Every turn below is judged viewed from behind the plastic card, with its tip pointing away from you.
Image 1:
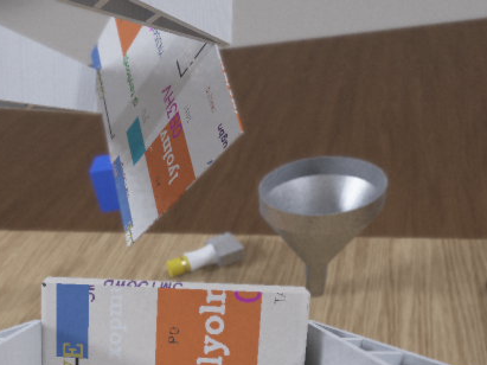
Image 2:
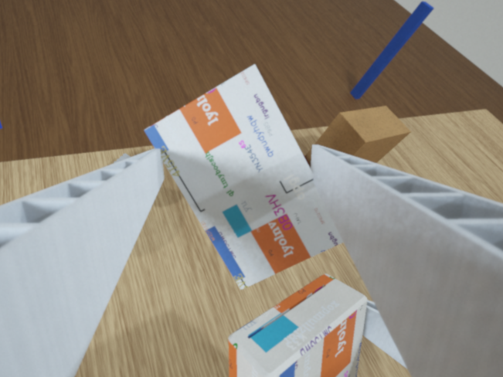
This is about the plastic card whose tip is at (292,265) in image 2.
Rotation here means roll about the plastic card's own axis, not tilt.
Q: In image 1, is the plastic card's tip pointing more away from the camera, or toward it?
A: Toward
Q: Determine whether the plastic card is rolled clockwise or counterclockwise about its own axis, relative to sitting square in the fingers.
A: Clockwise
